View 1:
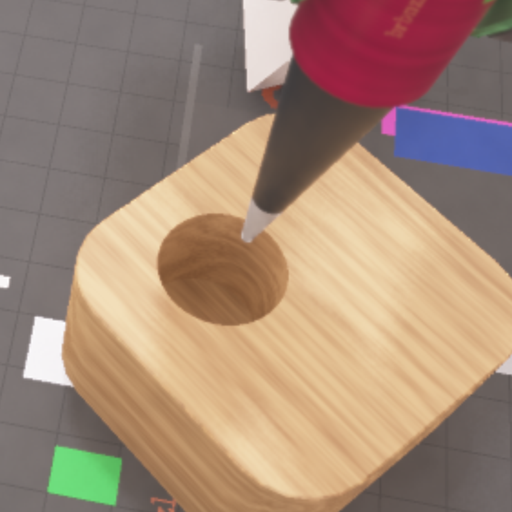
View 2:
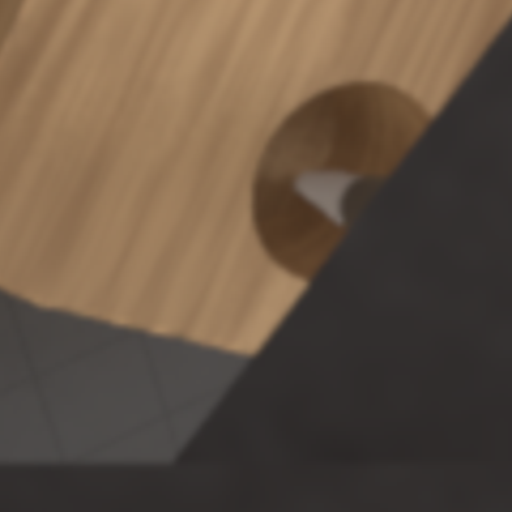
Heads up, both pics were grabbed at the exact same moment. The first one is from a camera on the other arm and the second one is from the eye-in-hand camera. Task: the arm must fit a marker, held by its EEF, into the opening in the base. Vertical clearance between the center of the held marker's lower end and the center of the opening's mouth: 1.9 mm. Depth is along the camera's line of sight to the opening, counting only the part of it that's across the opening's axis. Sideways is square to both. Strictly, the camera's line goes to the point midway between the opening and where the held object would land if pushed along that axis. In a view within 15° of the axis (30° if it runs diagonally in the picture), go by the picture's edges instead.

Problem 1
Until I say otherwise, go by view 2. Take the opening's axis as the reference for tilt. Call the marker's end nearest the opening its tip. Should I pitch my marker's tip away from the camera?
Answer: No.
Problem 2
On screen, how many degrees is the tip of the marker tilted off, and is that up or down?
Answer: 3°, down
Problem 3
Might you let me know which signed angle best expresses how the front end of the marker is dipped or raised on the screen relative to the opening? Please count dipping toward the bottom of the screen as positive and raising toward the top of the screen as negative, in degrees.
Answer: +3°
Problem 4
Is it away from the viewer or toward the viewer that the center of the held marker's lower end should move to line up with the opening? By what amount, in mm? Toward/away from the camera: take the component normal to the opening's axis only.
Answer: 5.8 mm away
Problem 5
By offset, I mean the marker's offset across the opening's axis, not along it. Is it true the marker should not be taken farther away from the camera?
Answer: No
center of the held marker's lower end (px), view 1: [246, 237]
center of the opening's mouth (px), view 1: [222, 268]
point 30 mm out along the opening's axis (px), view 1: [271, 152]
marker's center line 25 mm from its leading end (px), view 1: [304, 142]
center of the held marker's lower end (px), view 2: [305, 182]
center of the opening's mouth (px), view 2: [352, 183]
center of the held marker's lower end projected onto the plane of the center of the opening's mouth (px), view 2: [295, 178]
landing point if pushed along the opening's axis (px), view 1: [244, 243]
